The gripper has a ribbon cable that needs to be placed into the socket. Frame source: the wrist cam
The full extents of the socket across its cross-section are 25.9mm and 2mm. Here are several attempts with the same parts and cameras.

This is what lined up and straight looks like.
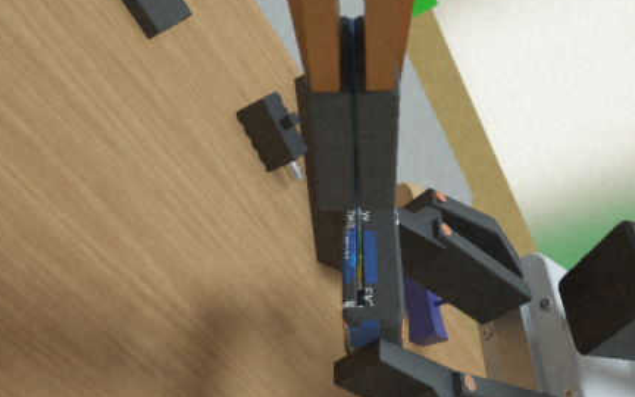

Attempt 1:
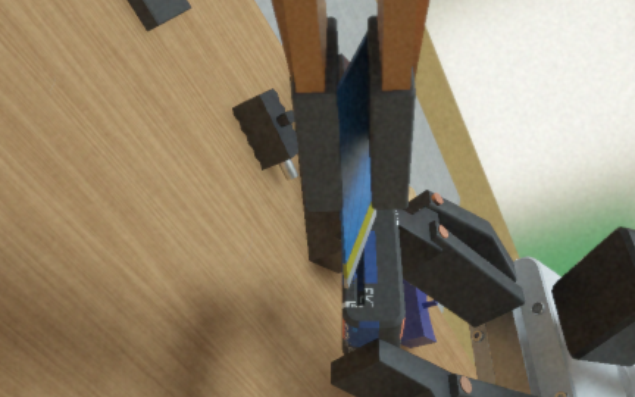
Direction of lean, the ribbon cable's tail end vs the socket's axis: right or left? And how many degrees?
2 degrees left
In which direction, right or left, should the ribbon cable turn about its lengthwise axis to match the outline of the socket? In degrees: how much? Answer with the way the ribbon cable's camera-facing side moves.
18 degrees right
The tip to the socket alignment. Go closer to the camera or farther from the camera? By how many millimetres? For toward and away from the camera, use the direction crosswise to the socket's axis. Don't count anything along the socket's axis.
0.2 mm closer
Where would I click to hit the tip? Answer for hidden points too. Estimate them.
[361, 249]

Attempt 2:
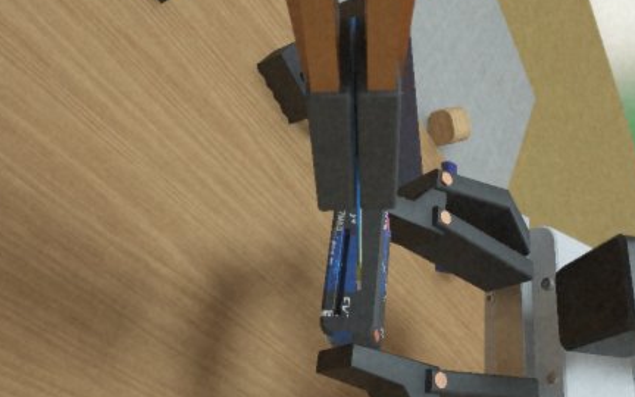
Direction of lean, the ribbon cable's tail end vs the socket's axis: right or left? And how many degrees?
9 degrees right
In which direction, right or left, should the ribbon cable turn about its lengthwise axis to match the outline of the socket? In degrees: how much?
6 degrees left
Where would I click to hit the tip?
[359, 249]

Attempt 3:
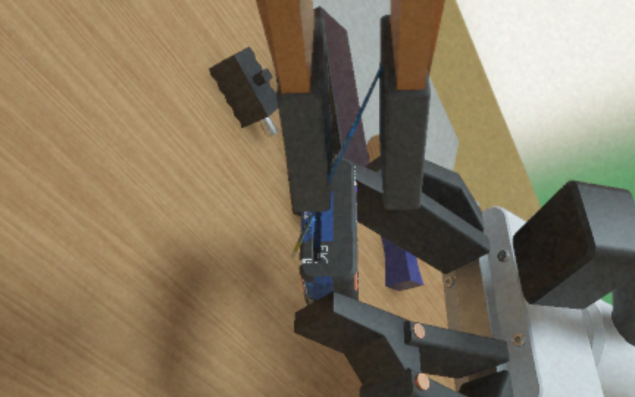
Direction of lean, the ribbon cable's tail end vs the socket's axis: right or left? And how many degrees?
15 degrees right
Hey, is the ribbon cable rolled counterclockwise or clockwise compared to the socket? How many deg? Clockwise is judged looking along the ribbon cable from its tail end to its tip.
20 degrees clockwise
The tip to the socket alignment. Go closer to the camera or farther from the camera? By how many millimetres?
5.5 mm farther
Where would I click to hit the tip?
[310, 217]

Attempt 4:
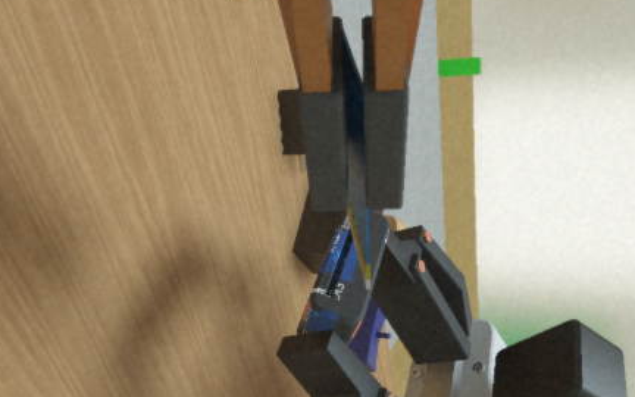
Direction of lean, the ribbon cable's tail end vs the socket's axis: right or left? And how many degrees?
16 degrees left
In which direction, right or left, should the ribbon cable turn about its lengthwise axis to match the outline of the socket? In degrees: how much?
27 degrees left
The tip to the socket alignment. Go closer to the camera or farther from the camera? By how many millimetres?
8.3 mm farther
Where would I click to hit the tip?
[357, 249]

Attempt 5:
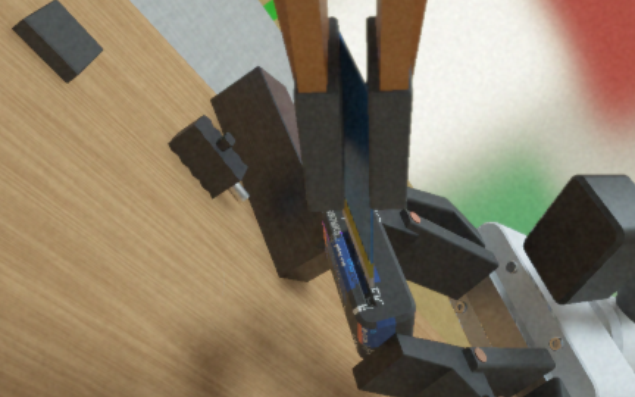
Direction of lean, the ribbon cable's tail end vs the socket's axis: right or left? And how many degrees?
0 degrees
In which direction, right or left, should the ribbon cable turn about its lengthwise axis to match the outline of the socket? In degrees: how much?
0 degrees
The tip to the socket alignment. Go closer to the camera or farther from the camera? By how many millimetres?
0.0 mm
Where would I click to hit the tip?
[357, 248]

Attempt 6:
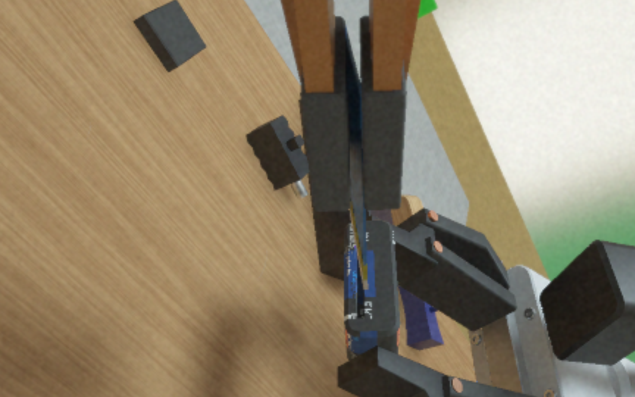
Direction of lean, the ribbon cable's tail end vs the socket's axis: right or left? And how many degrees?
0 degrees
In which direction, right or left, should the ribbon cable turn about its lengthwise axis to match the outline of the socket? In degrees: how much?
8 degrees left
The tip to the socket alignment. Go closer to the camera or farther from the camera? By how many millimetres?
8.1 mm farther
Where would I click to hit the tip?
[358, 249]

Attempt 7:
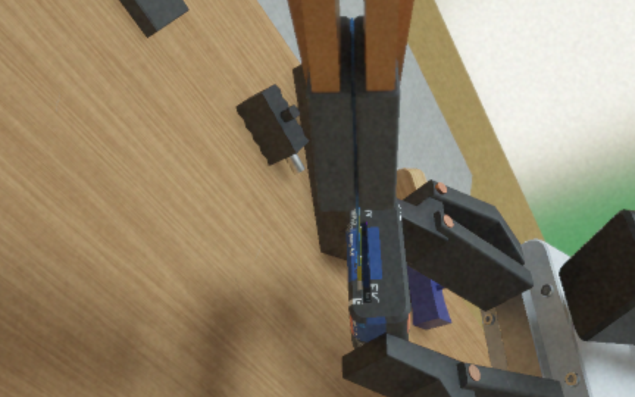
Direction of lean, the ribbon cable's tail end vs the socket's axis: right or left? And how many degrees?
1 degree right
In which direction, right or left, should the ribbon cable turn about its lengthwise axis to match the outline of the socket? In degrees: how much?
1 degree right
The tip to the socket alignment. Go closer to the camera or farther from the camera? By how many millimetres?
2.1 mm farther
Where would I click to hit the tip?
[359, 249]
